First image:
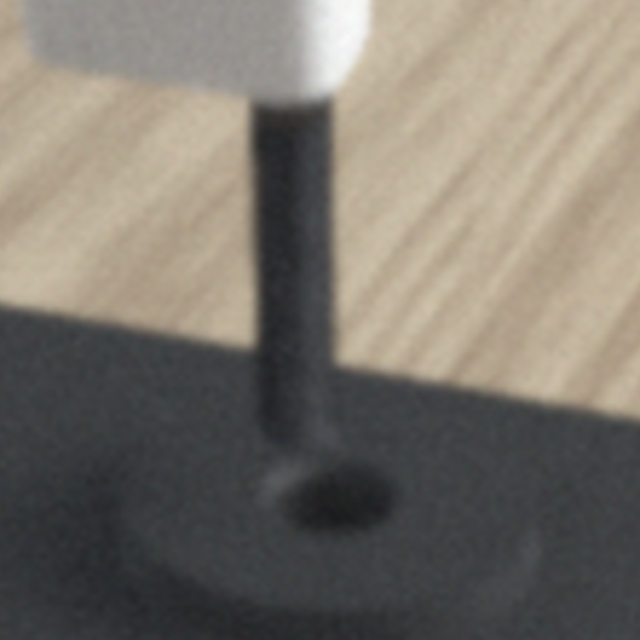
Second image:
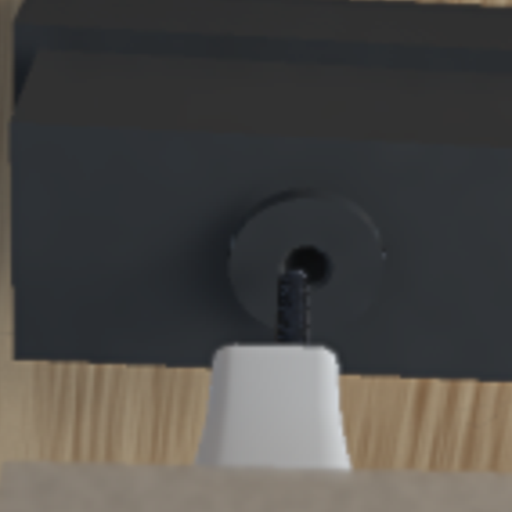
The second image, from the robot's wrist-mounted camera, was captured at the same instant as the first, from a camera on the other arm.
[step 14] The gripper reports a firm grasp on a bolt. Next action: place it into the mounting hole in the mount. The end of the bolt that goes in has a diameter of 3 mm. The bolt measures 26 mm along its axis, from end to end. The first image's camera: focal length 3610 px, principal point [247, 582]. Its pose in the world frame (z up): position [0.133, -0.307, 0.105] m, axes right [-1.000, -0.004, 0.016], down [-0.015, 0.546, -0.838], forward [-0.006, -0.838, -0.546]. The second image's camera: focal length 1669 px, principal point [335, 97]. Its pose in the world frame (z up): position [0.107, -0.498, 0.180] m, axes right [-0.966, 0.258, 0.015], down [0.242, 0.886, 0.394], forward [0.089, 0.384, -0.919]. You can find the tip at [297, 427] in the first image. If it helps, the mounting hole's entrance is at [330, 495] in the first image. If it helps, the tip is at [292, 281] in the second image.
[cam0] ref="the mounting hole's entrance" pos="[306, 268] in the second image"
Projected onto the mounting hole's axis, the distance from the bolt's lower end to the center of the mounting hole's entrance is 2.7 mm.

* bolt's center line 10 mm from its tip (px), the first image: [292, 200]
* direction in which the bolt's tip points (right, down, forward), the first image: [0.03, 0.76, 0.65]
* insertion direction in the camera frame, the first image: [-0.02, 0.84, 0.55]
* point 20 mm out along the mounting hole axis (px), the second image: [306, 379]
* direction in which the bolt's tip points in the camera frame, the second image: [-0.01, -0.52, 0.85]
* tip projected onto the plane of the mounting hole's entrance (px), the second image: [293, 267]
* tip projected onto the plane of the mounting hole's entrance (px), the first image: [295, 489]

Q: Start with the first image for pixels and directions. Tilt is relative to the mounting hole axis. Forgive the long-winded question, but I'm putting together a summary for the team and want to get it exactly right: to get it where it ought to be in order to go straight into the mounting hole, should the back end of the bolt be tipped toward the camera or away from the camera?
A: Away

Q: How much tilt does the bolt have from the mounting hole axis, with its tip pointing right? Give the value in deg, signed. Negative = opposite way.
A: 2

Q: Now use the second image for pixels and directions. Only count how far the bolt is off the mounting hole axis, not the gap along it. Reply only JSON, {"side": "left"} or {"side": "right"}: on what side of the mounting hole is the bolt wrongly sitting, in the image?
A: {"side": "left"}

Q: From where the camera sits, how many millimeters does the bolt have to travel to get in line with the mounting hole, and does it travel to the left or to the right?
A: 1.3 mm, to the right

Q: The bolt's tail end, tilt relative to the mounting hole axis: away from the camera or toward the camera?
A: away

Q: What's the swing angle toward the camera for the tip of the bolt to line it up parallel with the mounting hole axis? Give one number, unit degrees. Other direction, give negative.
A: -8
